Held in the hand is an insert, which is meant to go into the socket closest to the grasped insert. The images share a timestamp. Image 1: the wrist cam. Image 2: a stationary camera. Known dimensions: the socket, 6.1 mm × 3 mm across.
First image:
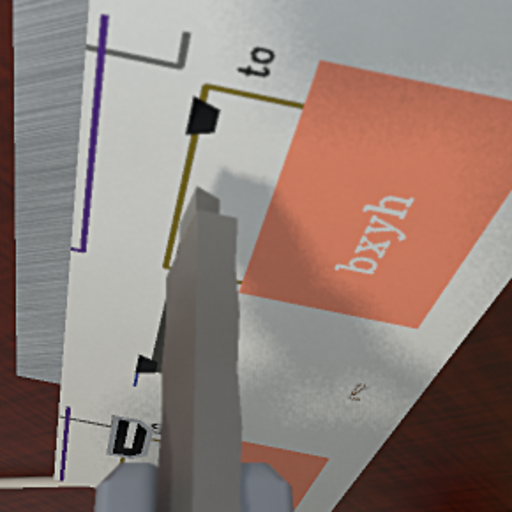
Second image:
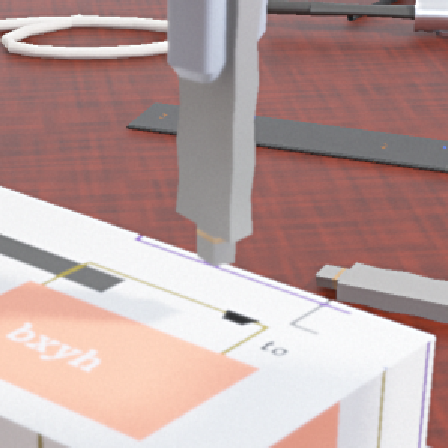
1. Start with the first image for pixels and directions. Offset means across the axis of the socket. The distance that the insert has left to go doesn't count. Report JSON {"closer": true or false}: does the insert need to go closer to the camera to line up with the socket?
{"closer": true}

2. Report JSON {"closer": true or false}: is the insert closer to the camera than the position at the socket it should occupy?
{"closer": false}

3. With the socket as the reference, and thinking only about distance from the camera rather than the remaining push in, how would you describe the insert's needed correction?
Closer to the camera

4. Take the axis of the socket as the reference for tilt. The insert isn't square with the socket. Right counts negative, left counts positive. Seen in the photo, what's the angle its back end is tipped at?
-7°

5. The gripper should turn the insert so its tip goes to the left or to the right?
So the tip goes to the right.

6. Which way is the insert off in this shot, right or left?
It's off to the right.

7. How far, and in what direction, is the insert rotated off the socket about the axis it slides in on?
8 degrees clockwise

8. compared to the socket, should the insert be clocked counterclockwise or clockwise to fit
counterclockwise

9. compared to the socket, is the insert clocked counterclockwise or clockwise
clockwise

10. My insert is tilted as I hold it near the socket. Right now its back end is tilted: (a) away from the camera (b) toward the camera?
b

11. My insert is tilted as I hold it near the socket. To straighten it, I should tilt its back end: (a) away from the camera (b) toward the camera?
a

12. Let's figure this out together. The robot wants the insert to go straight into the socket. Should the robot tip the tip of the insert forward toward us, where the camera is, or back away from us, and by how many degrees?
Forward toward us, 6 degrees.
